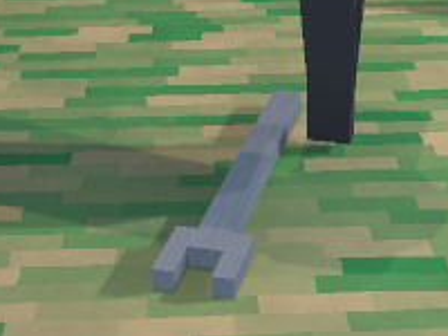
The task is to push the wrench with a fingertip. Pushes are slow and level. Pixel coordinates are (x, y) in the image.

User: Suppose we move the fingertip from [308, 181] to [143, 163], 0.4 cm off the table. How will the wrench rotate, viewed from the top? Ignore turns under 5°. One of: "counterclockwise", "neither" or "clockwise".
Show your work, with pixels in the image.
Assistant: In the image, it goes mostly left.
The center of mass is at [242, 186].
The push's line passes above the center of mass.
Pushing left, above the center of mass, turns it counterclockwise.
Answer: counterclockwise
